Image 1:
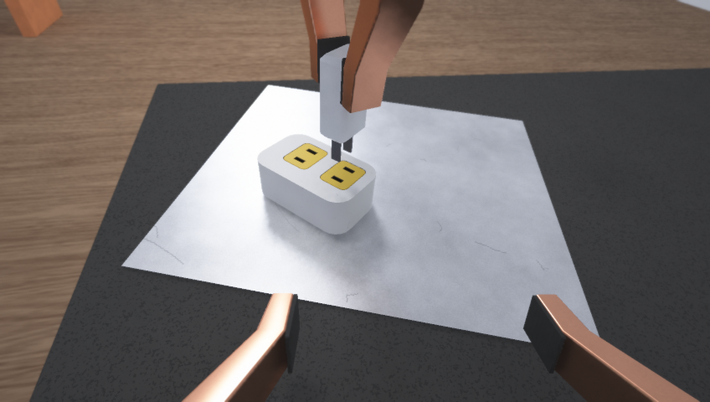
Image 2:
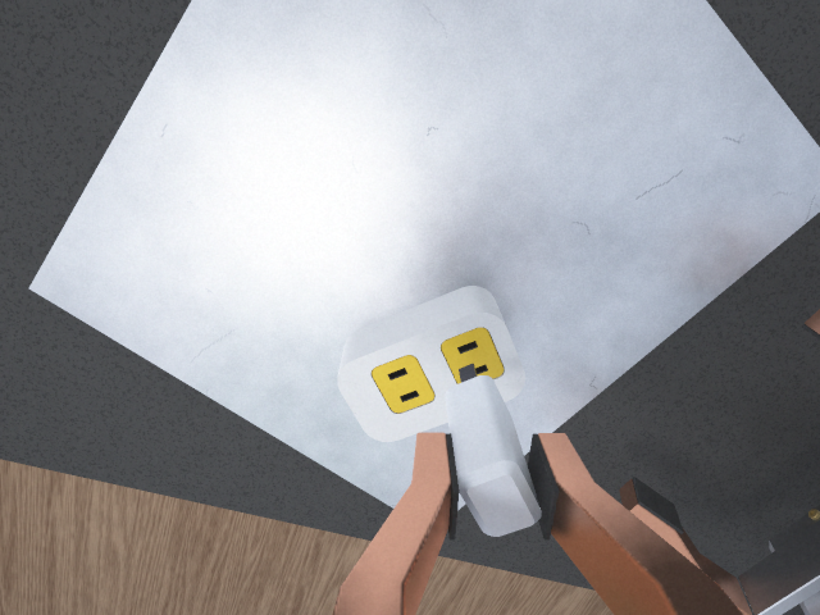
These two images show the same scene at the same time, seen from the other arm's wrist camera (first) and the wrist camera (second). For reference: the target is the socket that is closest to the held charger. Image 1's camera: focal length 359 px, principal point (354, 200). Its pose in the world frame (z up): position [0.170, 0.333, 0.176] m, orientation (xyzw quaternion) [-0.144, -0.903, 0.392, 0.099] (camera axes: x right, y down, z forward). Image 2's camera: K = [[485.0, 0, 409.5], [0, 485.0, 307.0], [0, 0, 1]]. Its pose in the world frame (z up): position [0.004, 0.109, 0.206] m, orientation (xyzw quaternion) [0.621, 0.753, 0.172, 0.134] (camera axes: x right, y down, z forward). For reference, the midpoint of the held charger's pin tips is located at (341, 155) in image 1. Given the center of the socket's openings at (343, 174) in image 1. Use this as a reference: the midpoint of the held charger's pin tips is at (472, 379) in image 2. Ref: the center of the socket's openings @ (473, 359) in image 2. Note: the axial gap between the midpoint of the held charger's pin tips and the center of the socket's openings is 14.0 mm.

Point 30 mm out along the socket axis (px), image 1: (345, 135)
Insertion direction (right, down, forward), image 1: [-0.07, 0.74, 0.67]
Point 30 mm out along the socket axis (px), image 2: (483, 401)
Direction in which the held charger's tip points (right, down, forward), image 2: [-0.01, -0.42, 0.91]
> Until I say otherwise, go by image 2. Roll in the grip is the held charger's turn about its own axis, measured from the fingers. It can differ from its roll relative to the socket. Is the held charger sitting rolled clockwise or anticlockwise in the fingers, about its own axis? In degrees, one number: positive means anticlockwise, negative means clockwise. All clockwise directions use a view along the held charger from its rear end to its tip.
27
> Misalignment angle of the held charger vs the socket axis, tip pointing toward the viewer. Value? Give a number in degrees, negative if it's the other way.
0
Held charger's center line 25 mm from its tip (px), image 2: (481, 418)
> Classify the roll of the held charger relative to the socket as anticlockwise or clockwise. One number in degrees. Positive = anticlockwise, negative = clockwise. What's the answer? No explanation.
2
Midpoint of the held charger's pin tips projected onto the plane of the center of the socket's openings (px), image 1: (340, 173)
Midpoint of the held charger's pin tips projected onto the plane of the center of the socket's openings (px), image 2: (468, 360)
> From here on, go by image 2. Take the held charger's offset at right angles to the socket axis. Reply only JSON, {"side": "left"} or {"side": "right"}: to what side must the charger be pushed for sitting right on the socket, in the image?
{"side": "right"}
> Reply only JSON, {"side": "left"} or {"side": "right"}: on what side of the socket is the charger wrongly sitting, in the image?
{"side": "left"}
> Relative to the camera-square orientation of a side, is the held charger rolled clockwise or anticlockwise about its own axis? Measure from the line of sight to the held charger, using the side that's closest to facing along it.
Anticlockwise
